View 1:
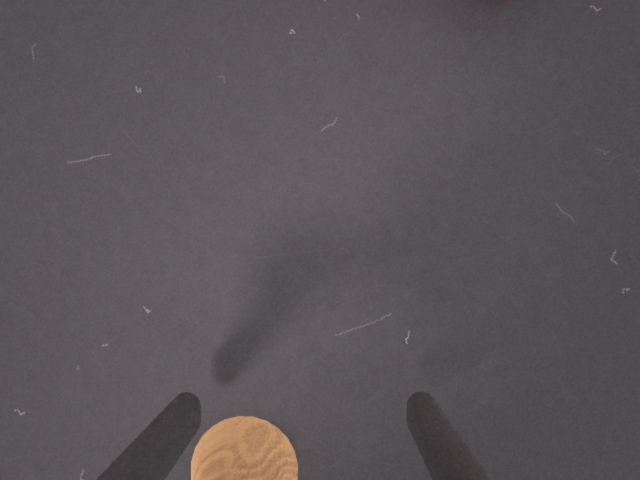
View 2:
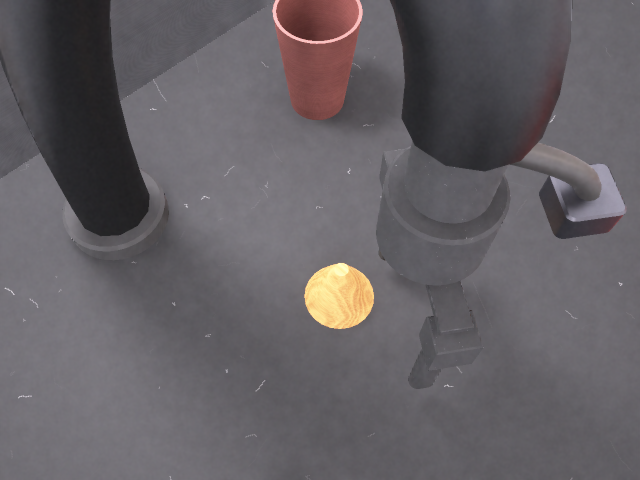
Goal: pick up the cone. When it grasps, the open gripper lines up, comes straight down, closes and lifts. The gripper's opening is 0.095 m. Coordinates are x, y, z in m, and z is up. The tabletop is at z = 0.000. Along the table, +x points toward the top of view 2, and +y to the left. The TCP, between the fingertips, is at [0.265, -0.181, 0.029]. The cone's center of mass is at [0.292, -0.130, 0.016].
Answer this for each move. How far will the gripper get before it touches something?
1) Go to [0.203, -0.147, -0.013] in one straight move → About 0.027 m
